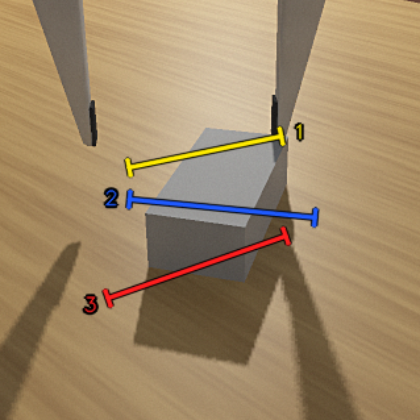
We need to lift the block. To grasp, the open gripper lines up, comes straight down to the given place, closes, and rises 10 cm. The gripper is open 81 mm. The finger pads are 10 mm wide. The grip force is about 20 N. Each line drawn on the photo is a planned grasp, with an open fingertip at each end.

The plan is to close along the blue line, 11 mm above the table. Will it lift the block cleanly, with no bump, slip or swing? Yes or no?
Yes
